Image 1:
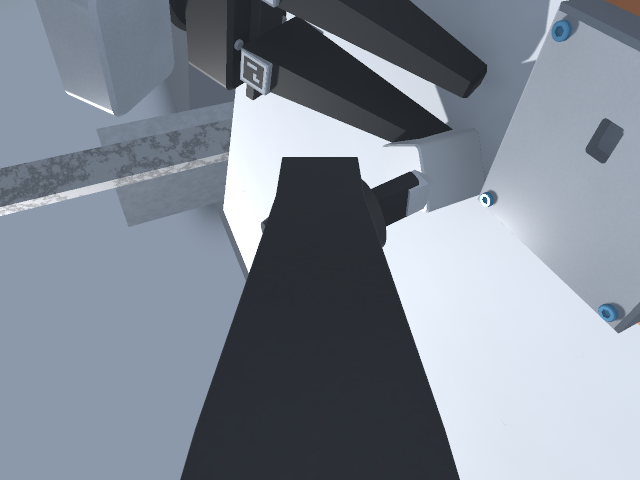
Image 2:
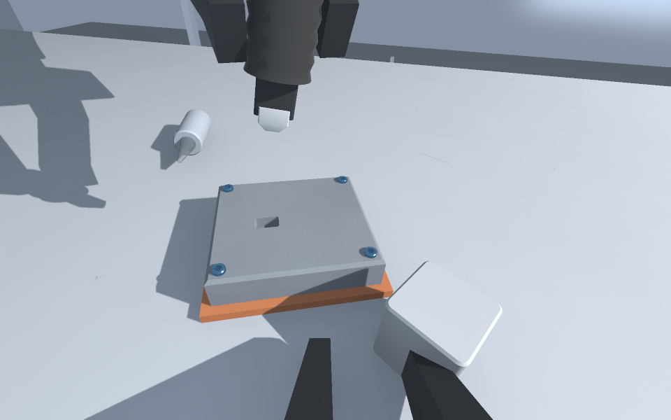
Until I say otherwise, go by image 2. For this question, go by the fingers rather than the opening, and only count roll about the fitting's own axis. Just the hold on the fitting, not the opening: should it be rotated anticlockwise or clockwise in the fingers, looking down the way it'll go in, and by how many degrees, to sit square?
Anticlockwise, 11°
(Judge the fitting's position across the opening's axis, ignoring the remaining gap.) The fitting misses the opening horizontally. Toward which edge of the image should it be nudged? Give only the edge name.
left
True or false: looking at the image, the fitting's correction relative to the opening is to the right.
False
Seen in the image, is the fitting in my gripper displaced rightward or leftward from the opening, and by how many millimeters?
Rightward, 6.0 mm
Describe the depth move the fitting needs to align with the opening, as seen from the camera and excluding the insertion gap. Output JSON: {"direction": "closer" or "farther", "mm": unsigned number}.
{"direction": "farther", "mm": 9.7}
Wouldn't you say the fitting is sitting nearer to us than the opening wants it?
Yes
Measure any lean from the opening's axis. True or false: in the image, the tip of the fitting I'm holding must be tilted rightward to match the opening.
True
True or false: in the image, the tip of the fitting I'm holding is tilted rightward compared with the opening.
False
